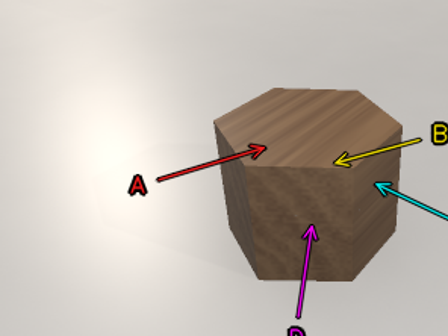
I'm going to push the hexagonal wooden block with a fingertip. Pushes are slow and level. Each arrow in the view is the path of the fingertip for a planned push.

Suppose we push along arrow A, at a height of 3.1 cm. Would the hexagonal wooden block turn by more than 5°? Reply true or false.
true
